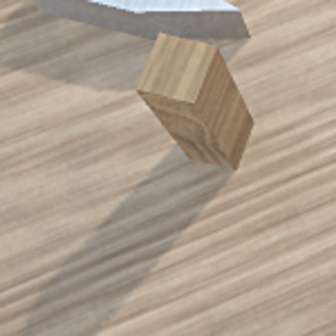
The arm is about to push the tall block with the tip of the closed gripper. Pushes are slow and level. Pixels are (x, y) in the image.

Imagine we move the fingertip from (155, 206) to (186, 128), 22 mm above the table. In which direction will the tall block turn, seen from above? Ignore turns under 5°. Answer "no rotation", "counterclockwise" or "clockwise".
clockwise
